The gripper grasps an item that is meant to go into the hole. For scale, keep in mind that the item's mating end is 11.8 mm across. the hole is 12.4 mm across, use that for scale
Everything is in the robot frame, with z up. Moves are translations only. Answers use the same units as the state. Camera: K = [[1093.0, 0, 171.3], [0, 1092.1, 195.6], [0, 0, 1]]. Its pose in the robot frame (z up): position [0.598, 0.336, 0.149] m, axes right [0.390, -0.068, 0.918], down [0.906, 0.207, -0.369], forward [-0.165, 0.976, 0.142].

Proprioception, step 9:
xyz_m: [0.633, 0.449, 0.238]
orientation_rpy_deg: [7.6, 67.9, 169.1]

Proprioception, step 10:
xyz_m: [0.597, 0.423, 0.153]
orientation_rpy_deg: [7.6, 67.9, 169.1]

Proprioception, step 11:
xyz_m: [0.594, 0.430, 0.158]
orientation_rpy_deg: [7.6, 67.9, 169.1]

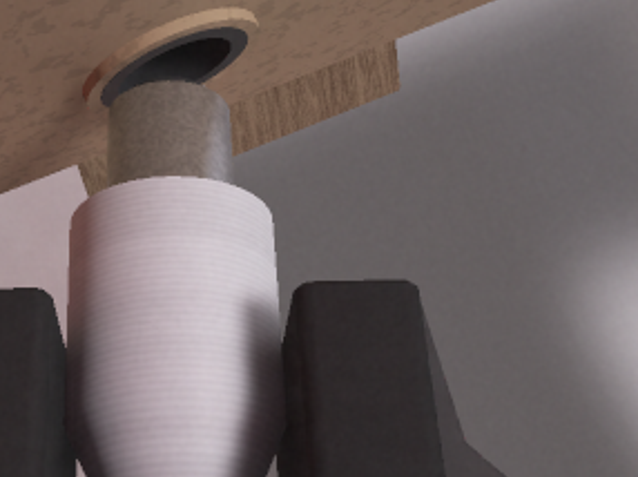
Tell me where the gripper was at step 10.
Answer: [0.597, 0.423, 0.153]

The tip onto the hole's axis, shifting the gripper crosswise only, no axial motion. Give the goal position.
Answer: [0.594, 0.432, 0.160]
